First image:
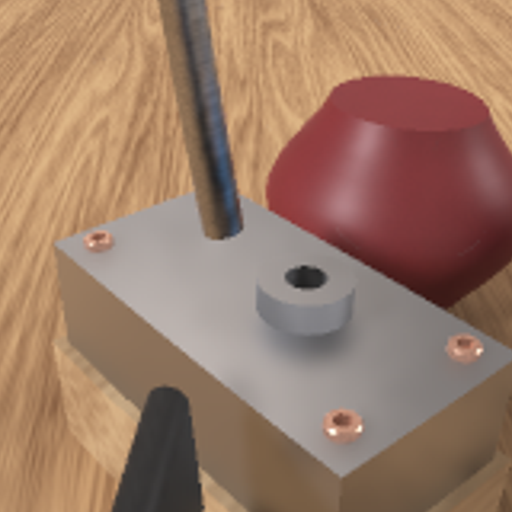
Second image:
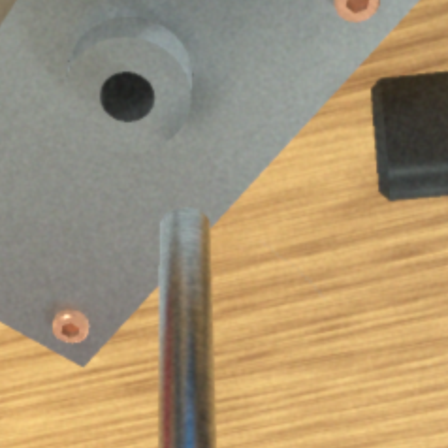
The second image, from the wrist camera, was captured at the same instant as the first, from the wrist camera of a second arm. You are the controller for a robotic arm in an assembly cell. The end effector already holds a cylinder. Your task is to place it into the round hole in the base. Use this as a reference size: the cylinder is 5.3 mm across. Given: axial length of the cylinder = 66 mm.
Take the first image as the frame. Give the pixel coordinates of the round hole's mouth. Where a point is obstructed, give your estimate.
(306, 277)
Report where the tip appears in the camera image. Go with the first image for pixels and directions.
(223, 228)
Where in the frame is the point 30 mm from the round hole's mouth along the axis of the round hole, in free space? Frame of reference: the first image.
(316, 67)
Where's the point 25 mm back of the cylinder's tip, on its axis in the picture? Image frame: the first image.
(188, 39)
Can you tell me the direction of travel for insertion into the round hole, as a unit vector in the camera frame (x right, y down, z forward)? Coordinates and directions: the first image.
[-0.05, 0.81, 0.58]
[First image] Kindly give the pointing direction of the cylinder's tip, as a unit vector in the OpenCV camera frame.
[0.10, 0.81, 0.58]
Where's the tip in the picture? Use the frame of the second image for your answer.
(184, 226)
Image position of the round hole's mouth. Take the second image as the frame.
(127, 97)
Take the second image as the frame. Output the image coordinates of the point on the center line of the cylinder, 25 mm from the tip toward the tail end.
(186, 411)
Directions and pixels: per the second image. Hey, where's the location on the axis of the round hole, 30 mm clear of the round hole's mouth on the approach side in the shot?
(105, 263)
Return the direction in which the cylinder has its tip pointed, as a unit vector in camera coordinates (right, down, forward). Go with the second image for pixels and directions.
[0.03, -0.77, 0.63]
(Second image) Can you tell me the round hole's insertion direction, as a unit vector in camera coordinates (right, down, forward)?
[0.06, -0.67, 0.74]
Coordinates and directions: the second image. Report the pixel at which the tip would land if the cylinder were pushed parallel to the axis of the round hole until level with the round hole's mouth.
(187, 177)
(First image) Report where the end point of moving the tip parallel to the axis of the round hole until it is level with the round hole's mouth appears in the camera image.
(224, 293)
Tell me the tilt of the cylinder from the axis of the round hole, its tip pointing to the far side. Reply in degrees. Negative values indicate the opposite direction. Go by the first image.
0
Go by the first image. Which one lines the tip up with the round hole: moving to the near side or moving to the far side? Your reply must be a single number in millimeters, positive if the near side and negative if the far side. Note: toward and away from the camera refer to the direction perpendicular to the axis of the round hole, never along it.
-4.1
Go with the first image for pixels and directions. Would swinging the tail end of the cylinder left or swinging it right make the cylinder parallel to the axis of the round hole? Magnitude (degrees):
right, 9°
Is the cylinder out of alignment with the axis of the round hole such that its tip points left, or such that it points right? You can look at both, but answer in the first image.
right
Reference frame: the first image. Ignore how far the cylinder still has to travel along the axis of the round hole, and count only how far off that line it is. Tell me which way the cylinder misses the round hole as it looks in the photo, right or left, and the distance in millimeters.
Left, 11.0 millimeters
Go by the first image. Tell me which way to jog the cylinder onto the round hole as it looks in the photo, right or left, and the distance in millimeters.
Right, 11.0 millimeters
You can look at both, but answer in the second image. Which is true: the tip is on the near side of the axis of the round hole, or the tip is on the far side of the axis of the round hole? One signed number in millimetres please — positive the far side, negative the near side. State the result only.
9.2
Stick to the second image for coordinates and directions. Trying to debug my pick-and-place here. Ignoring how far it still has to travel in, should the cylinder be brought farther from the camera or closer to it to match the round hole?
Closer
